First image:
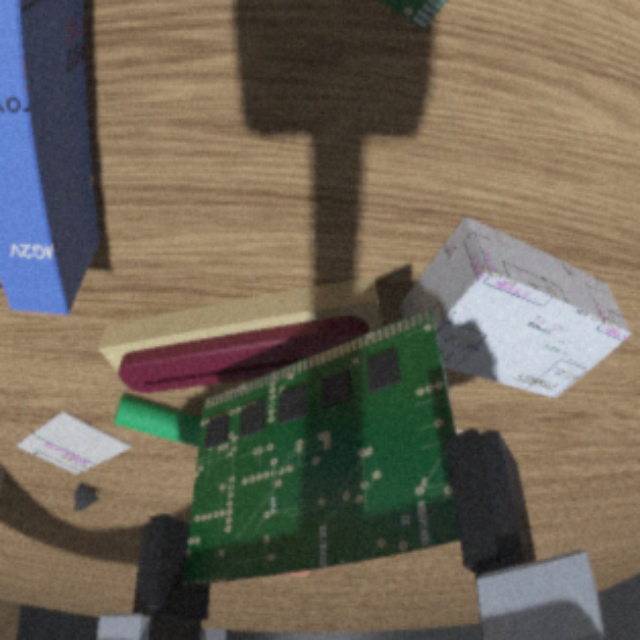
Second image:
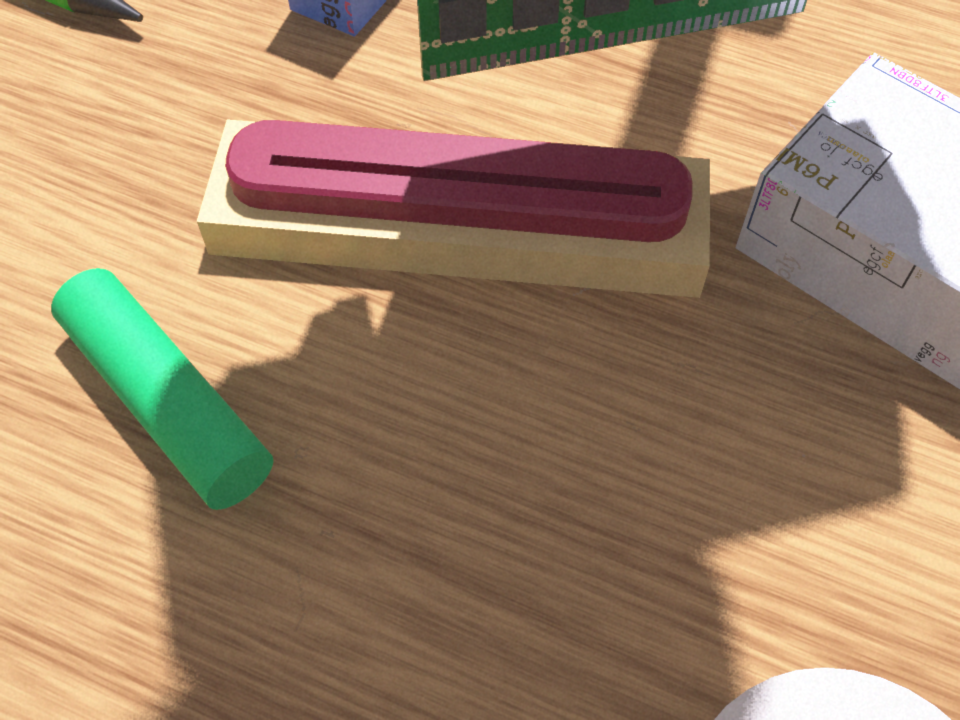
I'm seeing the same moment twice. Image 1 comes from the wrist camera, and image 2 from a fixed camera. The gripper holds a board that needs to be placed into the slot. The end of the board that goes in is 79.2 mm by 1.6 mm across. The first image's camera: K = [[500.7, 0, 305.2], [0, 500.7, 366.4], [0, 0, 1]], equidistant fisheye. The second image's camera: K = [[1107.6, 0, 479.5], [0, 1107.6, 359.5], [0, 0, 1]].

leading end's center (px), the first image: [305, 360]
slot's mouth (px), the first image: [242, 369]
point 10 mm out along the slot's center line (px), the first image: [240, 392]
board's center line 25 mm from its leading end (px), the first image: [305, 435]
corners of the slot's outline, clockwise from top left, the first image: [145, 381], [351, 350], [352, 355], [148, 385]
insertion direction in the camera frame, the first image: [0.00, -0.80, 0.60]
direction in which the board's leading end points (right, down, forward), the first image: [0.00, -0.80, 0.61]
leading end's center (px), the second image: [616, 44]
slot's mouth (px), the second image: [463, 175]
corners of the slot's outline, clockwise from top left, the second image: [274, 154], [657, 186], [657, 197], [272, 165]
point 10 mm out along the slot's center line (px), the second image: [463, 142]
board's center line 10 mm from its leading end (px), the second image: [621, 4]
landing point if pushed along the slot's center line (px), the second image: [607, 106]
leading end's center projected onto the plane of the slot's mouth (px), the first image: [305, 315]
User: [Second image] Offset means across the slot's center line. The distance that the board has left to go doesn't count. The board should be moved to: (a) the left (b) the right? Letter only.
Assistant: a
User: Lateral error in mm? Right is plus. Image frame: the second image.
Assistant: 29.0 mm
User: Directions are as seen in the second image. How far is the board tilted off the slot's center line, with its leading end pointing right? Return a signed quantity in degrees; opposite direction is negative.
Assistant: 0
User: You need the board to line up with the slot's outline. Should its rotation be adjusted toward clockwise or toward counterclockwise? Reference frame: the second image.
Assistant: It should be adjusted toward clockwise.
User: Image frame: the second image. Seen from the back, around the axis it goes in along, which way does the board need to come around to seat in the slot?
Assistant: Clockwise
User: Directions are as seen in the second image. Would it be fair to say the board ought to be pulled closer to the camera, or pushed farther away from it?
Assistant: pulled
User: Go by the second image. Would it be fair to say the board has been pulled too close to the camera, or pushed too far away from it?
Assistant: pushed
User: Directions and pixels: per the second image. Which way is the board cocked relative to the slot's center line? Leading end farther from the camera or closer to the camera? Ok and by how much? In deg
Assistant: 0°
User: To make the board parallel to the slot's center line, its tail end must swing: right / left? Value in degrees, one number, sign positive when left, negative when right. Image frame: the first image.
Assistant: 0
